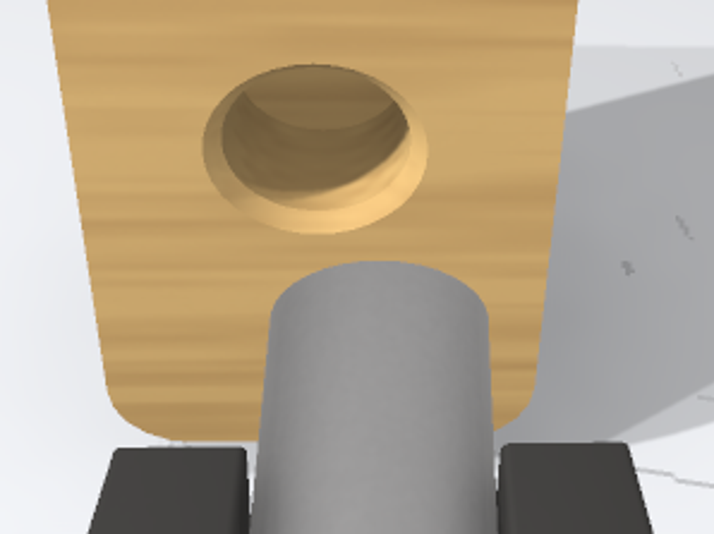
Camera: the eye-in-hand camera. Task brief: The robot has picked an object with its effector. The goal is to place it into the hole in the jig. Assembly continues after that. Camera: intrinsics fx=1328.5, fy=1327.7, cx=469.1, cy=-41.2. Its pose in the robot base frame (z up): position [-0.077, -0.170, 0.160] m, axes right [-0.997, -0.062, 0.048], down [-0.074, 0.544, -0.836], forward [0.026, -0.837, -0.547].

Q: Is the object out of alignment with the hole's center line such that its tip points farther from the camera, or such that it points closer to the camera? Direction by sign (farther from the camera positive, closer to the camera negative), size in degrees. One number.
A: -8.8
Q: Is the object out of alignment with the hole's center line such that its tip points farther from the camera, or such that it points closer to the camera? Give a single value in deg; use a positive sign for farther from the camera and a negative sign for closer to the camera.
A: -8.8
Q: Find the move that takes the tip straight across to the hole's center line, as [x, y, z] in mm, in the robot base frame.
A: [6.0, 0.7, -1.8]
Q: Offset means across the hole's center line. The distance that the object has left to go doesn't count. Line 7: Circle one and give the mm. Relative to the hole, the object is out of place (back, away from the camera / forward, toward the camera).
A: Forward, toward the camera, 2.0 mm
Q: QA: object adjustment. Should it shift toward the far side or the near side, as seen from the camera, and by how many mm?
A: Far side, 2.0 mm
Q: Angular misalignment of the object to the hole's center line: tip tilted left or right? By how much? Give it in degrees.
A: right, 0.4 degrees
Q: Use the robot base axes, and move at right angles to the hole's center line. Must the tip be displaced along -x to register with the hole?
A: no
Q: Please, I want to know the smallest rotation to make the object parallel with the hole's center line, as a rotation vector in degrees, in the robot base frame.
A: [9, 1, 1]
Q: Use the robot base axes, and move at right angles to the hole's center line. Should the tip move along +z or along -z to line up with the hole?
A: -z
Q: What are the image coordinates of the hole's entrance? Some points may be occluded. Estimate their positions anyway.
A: (315, 152)
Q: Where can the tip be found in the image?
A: (379, 325)
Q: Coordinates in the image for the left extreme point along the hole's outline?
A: (219, 150)
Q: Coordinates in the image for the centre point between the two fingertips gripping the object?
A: (373, 522)
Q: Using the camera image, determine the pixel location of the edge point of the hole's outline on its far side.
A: (314, 222)
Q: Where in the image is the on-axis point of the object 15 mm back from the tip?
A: (374, 513)
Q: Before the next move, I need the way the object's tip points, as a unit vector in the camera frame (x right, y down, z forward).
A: [-0.03, -0.67, 0.74]
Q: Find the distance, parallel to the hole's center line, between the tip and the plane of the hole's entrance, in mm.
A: 22.0 mm
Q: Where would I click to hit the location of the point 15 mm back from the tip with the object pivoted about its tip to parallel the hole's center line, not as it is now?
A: (377, 495)
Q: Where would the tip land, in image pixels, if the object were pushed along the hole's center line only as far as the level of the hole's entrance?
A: (381, 138)
